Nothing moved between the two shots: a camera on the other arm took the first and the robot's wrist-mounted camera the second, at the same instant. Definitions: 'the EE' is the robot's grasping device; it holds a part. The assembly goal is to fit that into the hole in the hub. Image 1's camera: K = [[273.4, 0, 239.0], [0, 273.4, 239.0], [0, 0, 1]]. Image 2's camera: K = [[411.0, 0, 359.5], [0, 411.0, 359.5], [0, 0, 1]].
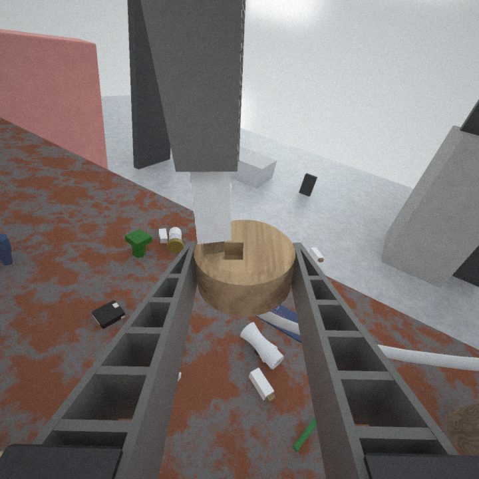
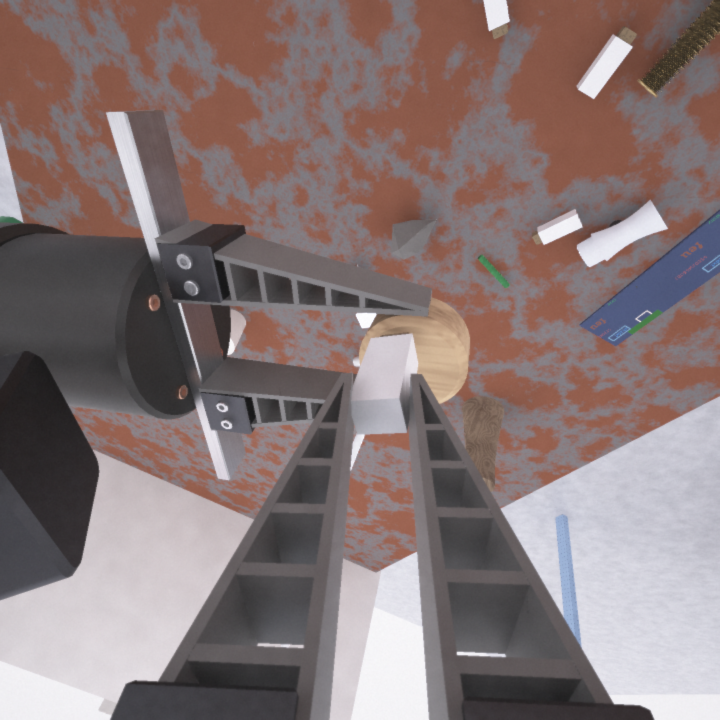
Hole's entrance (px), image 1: [233, 250]
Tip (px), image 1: [213, 246]
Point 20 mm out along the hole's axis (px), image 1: [232, 192]
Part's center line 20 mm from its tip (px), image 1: [209, 184]
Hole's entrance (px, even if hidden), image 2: [397, 357]
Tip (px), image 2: [397, 341]
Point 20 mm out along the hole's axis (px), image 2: [382, 397]
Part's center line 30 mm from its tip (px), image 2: [379, 407]
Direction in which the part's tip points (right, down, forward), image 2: [0.20, -0.53, 0.82]
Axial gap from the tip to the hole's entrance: 1 mm
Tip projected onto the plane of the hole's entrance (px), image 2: [398, 339]
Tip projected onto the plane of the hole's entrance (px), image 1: [213, 250]
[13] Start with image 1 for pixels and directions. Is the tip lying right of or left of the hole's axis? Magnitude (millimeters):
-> Left, 6 mm
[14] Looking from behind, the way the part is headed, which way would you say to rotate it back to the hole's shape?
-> Clockwise.
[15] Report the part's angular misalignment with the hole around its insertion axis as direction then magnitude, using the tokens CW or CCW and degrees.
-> CCW 12
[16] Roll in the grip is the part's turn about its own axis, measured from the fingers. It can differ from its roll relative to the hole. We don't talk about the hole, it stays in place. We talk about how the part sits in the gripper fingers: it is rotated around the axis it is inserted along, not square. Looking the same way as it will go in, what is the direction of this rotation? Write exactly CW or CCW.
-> CCW
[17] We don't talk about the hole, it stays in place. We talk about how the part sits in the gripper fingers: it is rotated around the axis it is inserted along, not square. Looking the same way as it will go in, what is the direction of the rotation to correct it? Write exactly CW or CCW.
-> CW
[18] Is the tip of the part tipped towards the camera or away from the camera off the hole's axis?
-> Towards
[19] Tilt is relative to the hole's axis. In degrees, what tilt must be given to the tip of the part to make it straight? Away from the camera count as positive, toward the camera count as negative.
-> +3°
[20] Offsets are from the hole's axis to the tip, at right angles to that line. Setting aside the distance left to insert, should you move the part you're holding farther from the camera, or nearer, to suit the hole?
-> Nearer
